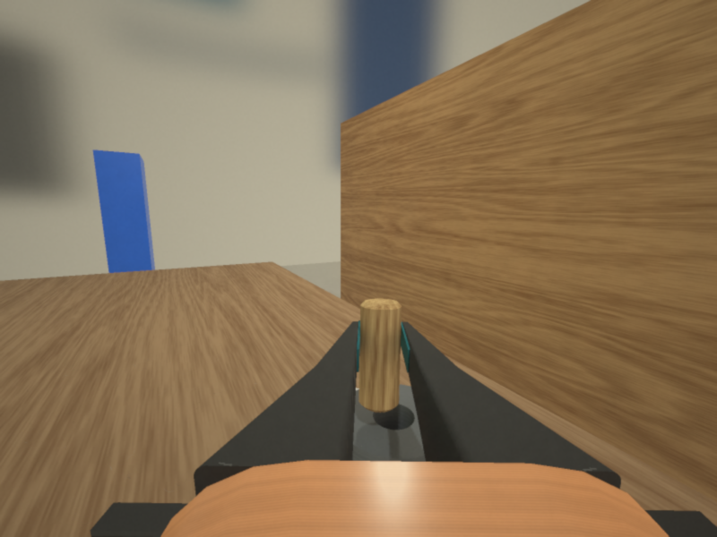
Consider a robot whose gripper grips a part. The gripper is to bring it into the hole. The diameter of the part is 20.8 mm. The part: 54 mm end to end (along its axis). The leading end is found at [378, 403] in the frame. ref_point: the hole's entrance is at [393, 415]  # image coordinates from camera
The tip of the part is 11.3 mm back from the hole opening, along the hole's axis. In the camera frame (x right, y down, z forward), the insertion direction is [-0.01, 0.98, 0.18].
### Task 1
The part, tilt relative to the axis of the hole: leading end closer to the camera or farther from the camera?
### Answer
closer
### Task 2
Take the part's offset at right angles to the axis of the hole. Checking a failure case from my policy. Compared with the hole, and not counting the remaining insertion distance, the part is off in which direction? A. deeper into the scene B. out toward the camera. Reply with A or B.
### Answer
B
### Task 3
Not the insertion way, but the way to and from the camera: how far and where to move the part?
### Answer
7.1 mm farther from the camera
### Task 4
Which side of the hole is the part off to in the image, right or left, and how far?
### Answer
Left, 8.1 mm
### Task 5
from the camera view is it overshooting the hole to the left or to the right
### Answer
to the left
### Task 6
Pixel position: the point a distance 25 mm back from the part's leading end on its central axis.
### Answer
[379, 356]
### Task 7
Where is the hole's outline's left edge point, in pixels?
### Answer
[372, 414]
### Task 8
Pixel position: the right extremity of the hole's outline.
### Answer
[414, 417]
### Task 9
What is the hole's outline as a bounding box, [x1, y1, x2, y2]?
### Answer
[372, 403, 414, 429]
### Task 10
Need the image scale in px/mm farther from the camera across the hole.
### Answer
1.2
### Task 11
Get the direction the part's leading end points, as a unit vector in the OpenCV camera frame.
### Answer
[-0.02, 1.00, 0.08]
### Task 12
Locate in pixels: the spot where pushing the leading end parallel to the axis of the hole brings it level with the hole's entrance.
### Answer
[378, 423]
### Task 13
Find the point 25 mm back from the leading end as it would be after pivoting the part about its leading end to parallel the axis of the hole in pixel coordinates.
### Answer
[379, 358]
